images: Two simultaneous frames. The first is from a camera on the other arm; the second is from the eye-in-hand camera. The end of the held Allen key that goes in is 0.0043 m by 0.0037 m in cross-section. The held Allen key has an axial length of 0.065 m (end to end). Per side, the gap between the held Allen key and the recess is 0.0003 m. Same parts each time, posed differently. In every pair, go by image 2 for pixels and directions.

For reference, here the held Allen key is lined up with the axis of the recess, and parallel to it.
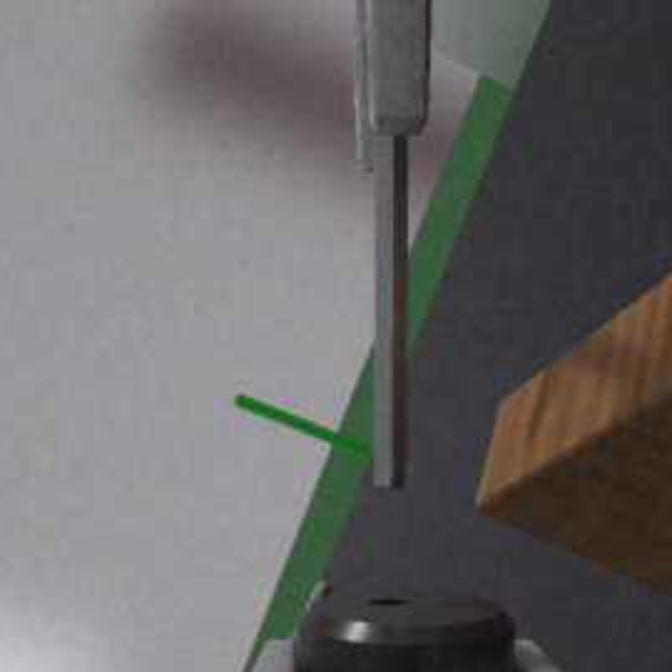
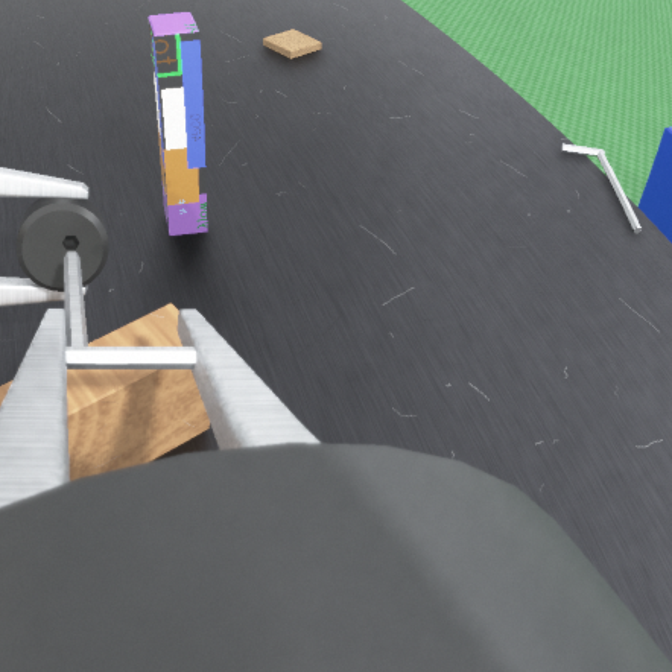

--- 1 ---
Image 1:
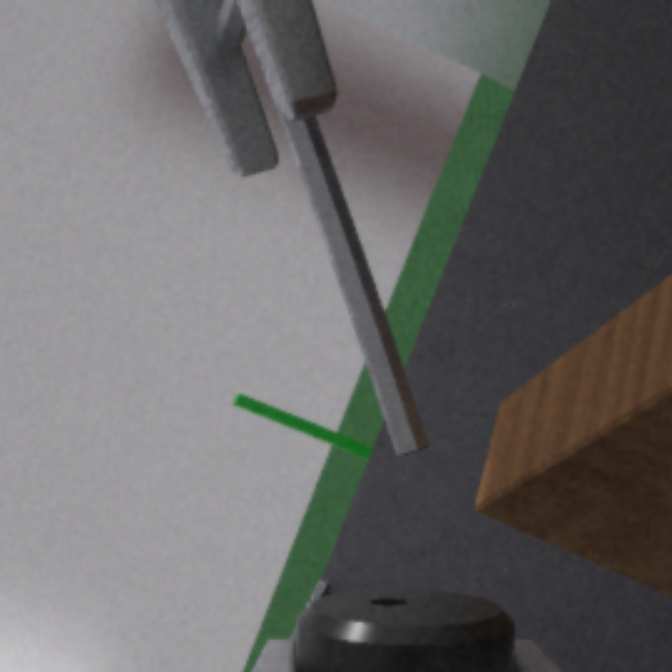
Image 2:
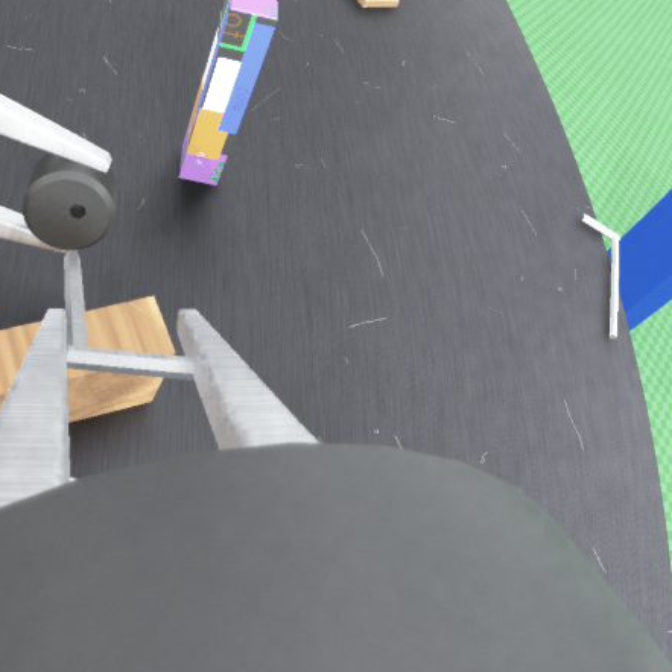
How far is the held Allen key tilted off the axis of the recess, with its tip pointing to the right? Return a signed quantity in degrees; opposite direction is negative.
-4
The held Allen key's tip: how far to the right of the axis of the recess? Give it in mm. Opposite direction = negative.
0
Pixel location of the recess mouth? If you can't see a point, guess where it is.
(77, 211)

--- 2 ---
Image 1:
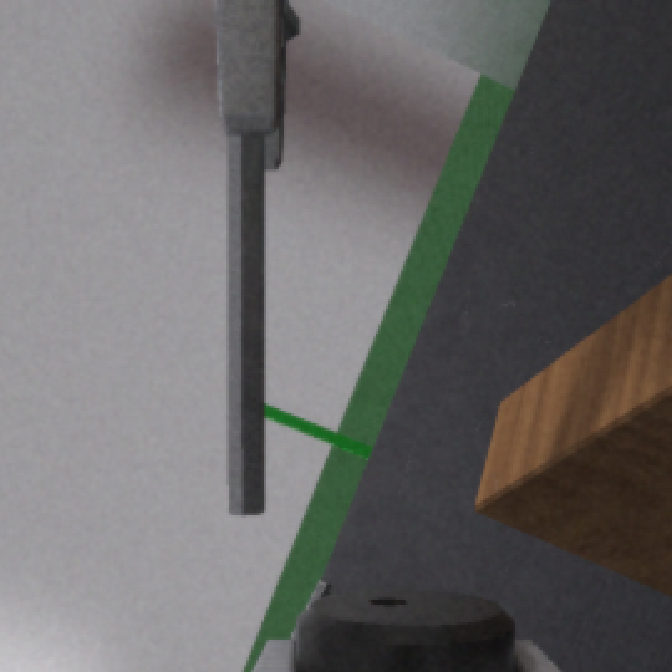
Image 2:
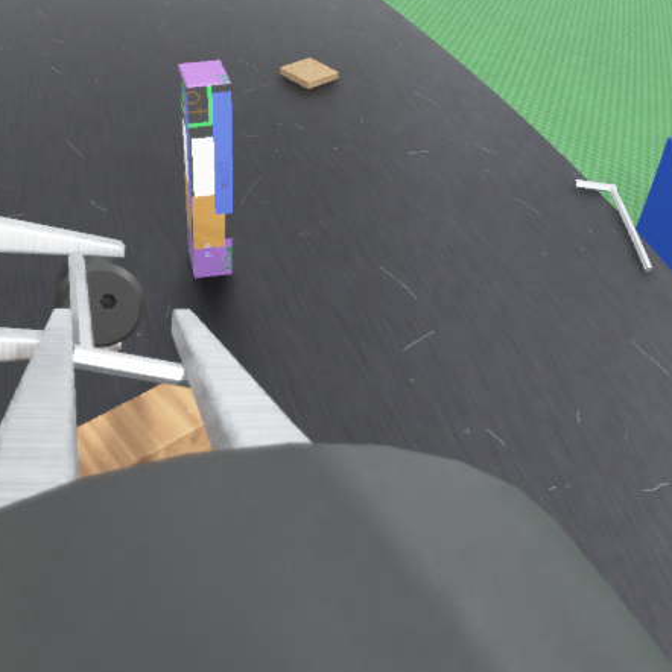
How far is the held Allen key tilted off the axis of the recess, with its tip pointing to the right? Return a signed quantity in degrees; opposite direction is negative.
0
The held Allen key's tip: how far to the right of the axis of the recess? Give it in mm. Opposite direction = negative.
-7
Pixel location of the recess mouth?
(108, 301)

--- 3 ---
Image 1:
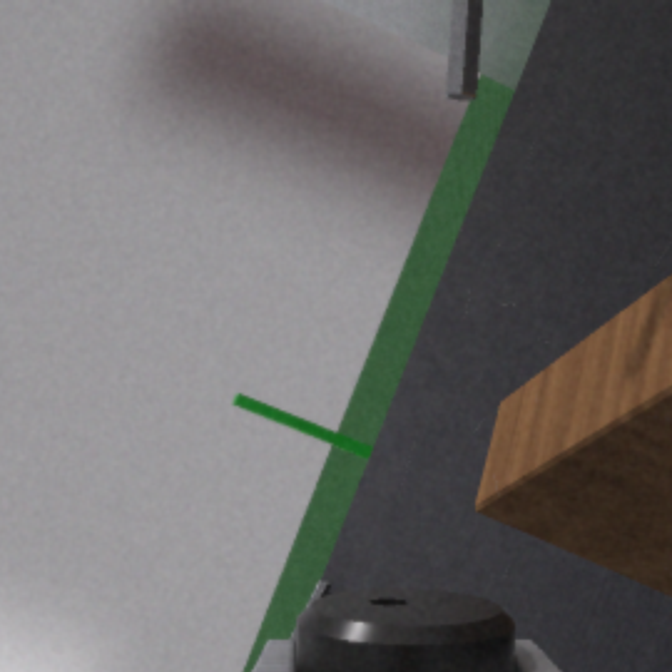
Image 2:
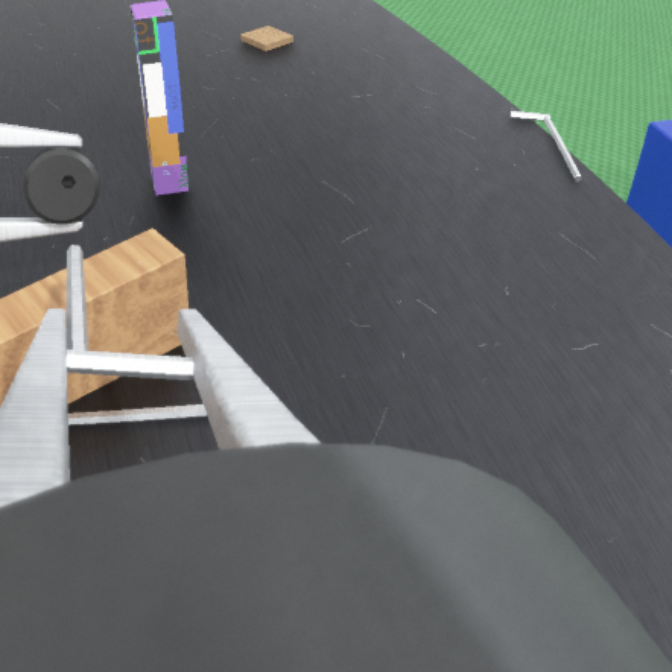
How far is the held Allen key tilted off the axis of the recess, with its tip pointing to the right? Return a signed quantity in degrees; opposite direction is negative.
+1
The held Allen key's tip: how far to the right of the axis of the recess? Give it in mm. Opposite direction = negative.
+1
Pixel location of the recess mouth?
(68, 181)
